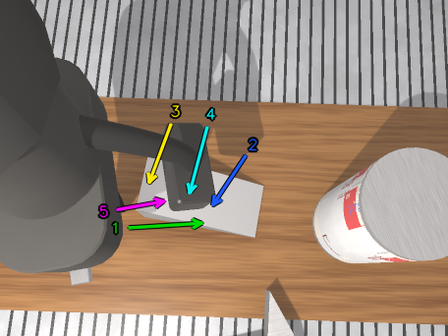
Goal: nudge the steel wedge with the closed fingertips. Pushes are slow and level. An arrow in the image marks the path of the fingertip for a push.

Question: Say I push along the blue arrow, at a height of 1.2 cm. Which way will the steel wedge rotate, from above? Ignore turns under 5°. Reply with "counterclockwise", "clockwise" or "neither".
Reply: clockwise
